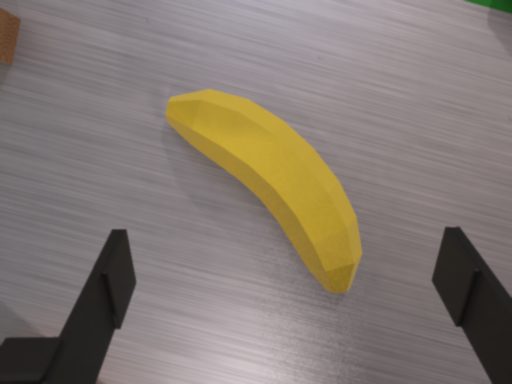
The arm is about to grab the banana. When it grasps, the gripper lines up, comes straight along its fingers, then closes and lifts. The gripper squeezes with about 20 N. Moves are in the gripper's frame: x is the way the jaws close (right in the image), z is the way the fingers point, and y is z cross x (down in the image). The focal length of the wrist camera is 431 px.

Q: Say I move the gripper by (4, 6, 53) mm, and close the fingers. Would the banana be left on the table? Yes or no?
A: Yes

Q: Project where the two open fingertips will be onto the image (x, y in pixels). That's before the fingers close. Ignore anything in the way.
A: (171, 194) and (401, 192)

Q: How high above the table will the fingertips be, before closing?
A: 30 mm

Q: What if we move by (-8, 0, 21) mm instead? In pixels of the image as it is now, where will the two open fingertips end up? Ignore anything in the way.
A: (124, 221) and (395, 219)

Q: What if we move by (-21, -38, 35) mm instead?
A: (84, 116) and (367, 114)

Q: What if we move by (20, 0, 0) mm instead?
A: (190, 255) and (496, 253)

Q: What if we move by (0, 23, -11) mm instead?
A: (134, 330) and (435, 327)
